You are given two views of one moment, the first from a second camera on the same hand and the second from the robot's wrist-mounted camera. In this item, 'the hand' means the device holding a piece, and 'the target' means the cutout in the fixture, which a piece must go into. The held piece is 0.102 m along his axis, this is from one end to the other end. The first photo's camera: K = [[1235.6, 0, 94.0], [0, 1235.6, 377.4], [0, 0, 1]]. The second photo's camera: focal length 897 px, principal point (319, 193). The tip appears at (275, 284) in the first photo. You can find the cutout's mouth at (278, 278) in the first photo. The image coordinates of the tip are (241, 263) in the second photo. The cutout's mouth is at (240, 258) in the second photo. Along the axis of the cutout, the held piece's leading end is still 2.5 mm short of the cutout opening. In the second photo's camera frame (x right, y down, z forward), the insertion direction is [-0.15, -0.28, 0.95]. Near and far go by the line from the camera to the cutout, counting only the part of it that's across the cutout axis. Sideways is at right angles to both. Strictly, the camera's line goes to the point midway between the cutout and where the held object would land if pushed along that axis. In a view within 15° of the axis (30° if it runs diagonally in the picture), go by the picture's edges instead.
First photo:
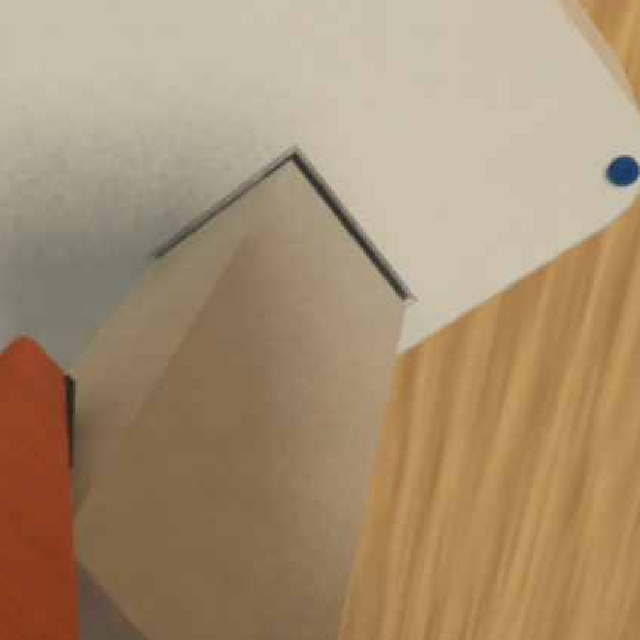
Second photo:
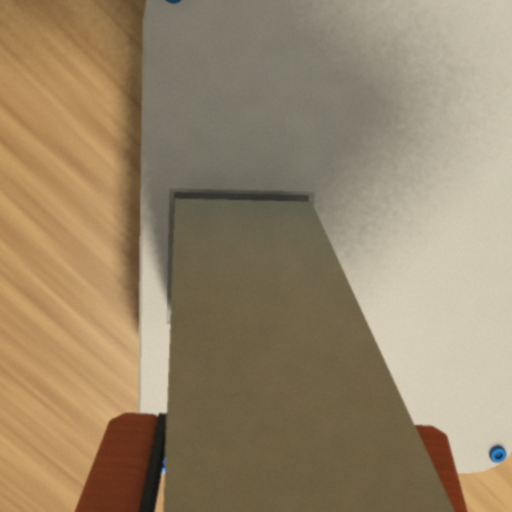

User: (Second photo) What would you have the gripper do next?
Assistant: It's lined up and straight, so slide it straight in.
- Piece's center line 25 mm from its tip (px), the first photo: (243, 350)
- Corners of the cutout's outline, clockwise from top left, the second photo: (174, 193), (310, 196), (301, 319), (171, 319)
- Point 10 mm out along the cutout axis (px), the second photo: (243, 276)
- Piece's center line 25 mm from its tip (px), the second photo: (249, 314)
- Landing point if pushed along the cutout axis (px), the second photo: (240, 258)
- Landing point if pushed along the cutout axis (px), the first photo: (278, 278)

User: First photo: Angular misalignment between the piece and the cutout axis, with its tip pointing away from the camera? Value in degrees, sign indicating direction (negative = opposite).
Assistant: -0.2

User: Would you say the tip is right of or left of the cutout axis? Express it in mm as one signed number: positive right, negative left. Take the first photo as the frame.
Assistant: 0.0
